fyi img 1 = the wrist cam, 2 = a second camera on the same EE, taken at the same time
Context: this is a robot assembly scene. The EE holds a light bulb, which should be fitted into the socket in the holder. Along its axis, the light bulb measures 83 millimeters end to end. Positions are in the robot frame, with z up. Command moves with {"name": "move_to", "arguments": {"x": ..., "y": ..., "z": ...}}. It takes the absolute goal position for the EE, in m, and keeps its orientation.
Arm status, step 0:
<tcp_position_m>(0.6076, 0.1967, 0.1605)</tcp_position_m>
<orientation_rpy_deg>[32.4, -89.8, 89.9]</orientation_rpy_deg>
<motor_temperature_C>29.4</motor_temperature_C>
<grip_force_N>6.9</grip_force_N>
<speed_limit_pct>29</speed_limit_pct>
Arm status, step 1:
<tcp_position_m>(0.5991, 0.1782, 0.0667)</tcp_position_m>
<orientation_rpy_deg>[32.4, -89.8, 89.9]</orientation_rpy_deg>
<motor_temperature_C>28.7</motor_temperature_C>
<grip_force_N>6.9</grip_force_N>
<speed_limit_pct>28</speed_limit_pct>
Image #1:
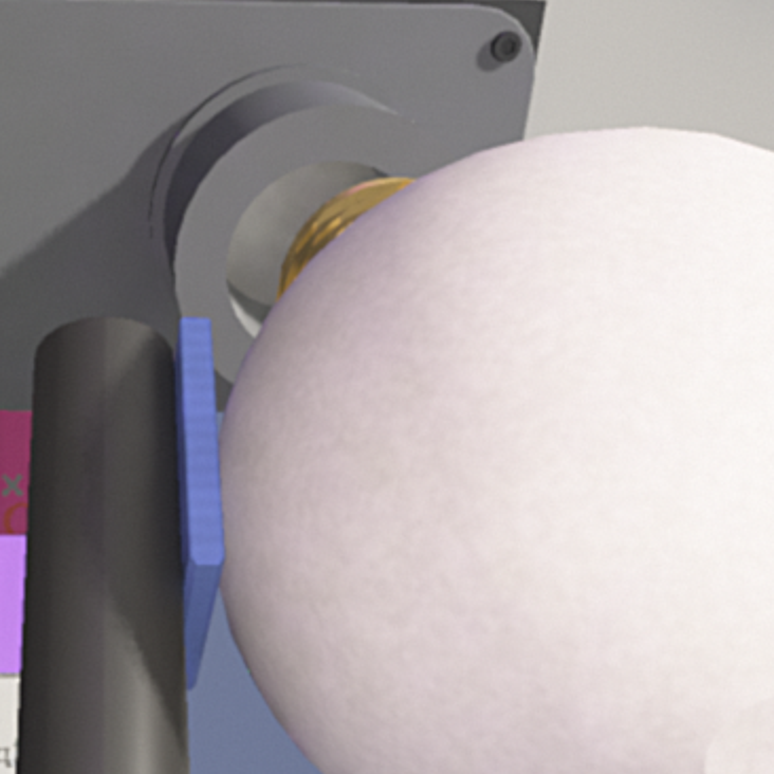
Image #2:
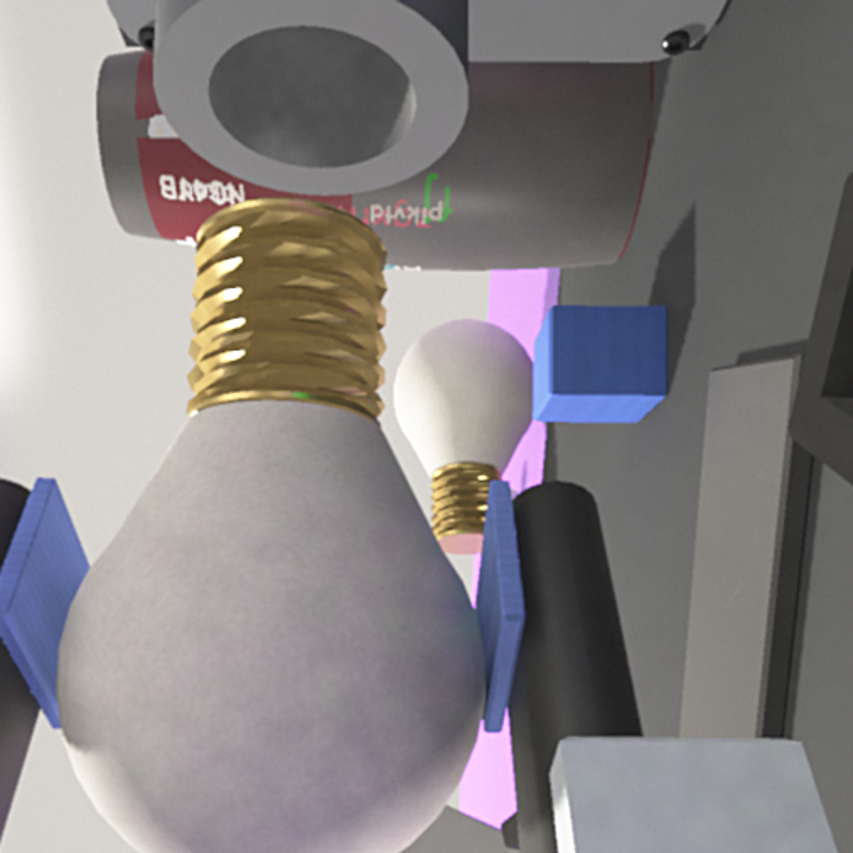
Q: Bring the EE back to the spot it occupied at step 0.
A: {"name": "move_to", "arguments": {"x": 0.6076, "y": 0.1967, "z": 0.1605}}
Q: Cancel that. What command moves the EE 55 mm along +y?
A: {"name": "move_to", "arguments": {"x": 0.5991, "y": 0.2332, "z": 0.0667}}
